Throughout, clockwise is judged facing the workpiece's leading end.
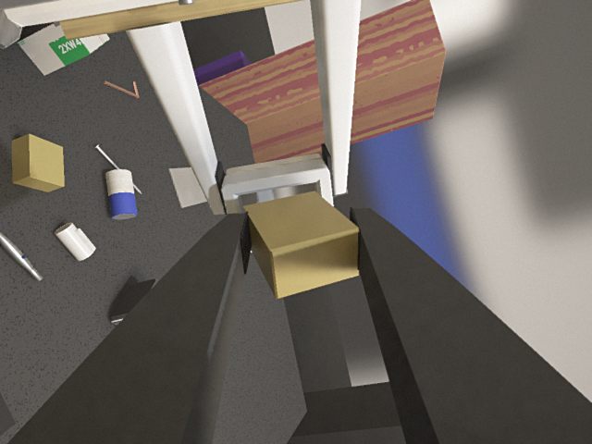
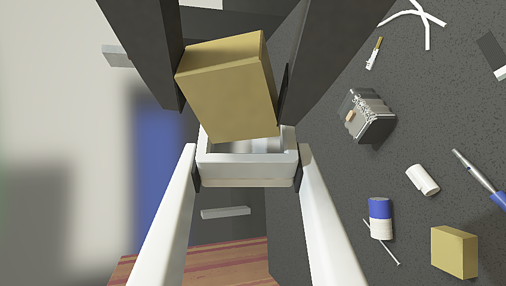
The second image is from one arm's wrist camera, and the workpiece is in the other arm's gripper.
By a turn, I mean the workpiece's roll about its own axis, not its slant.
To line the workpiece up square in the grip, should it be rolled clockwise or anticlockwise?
Anticlockwise

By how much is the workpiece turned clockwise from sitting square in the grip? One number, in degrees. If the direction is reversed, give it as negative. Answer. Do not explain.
+2
